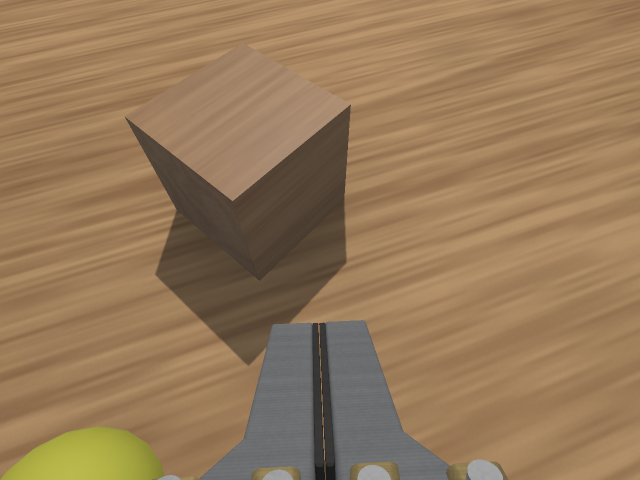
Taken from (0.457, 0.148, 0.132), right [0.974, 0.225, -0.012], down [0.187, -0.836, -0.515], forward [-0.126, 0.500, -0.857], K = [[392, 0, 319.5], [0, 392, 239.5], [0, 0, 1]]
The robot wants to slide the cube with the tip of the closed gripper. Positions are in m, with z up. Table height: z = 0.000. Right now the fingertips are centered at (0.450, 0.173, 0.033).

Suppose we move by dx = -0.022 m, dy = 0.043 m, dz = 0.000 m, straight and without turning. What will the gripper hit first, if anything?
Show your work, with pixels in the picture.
Path of the gripper's tip: (320, 357) to (283, 204)
Height above the table: 0.033 m to 0.033 m
After 0.037 m, a finger hits the cube at (250, 205).
Answer: The cube

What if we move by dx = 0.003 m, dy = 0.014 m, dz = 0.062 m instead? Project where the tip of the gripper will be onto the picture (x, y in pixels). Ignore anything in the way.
(366, 129)

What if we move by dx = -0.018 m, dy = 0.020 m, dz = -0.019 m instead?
(279, 300)

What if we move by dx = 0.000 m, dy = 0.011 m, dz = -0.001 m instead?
(329, 318)

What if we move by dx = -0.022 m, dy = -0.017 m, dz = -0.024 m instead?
(232, 420)

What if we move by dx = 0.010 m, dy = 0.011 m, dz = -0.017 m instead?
(362, 343)
